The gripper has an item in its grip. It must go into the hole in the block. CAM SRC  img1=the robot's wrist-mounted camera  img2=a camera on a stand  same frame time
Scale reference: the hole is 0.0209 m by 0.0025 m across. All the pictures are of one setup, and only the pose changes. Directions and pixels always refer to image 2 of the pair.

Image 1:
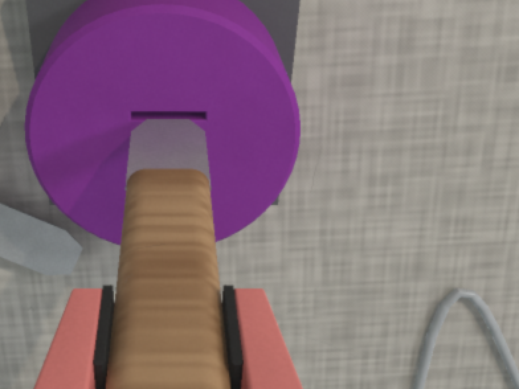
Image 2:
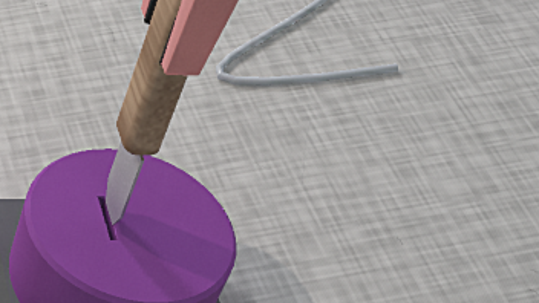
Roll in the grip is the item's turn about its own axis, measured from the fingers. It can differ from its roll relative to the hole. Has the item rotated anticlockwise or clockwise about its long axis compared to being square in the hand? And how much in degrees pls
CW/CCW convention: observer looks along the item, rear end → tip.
0.0°
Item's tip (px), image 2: [109, 213]
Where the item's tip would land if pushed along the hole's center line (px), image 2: [107, 218]
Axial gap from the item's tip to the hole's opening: 2 mm

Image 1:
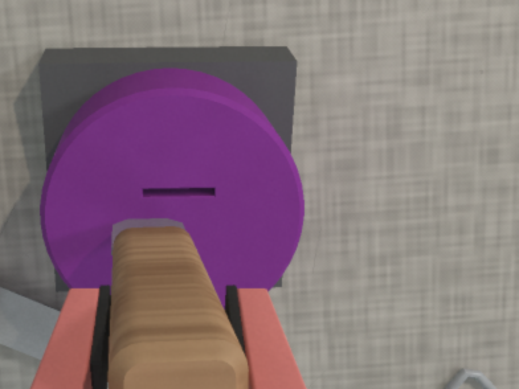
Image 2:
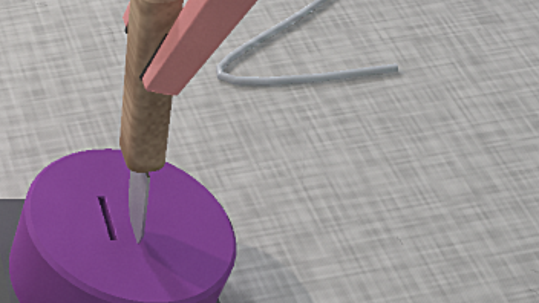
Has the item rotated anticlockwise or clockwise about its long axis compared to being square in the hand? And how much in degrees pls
Anticlockwise, 0.8°
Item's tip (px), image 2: [134, 232]
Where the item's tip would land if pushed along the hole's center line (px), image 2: [132, 237]
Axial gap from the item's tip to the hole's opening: 3 mm

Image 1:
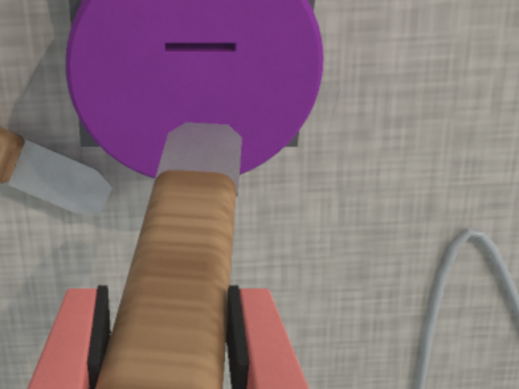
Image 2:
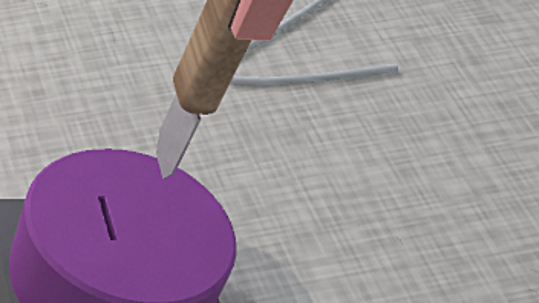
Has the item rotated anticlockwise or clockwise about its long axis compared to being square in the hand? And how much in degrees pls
0.0°
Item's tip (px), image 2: [160, 165]
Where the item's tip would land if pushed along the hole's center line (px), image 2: [140, 215]
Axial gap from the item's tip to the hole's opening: 26 mm

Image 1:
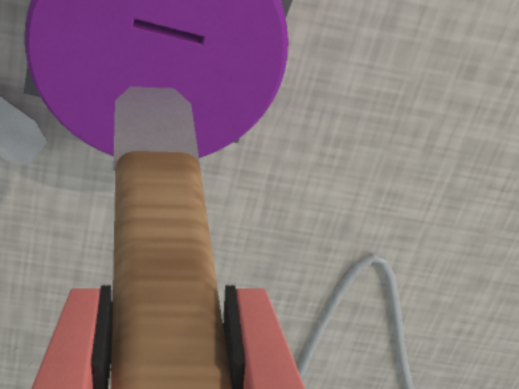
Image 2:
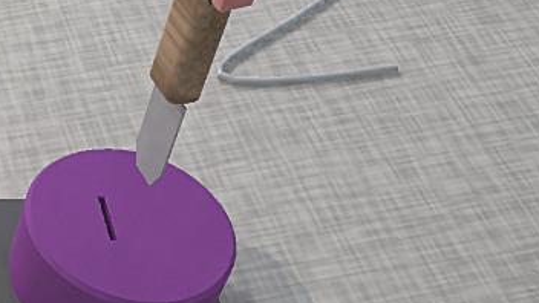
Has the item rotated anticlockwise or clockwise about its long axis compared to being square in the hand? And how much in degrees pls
Clockwise, 4.5°
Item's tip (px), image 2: [143, 175]
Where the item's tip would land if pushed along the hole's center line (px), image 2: [125, 222]
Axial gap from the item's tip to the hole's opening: 24 mm

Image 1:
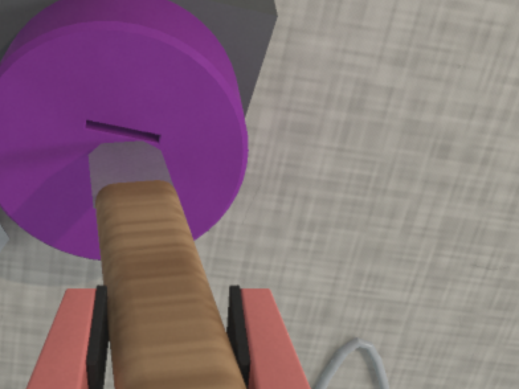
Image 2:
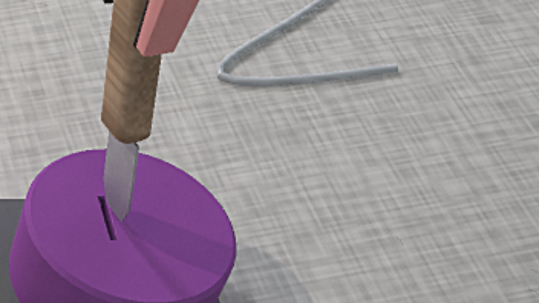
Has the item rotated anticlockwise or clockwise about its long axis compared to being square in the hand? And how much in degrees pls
Anticlockwise, 0.4°
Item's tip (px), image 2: [114, 212]
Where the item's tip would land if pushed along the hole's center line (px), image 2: [112, 217]
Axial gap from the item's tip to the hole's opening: 3 mm

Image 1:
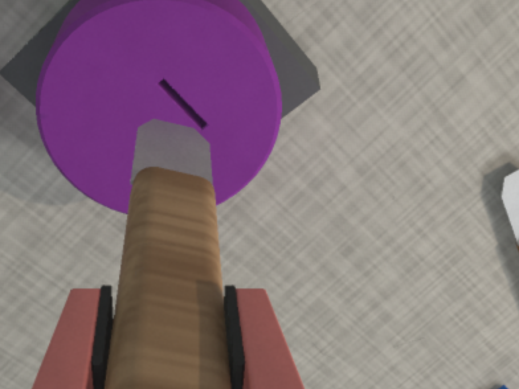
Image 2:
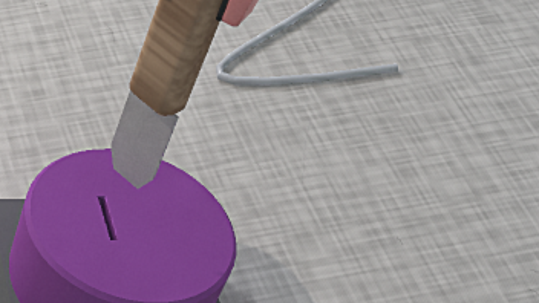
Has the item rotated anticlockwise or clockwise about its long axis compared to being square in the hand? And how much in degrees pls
Clockwise, 14.0°
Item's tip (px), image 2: [125, 178]
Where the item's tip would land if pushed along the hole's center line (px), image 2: [106, 230]
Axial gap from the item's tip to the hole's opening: 26 mm
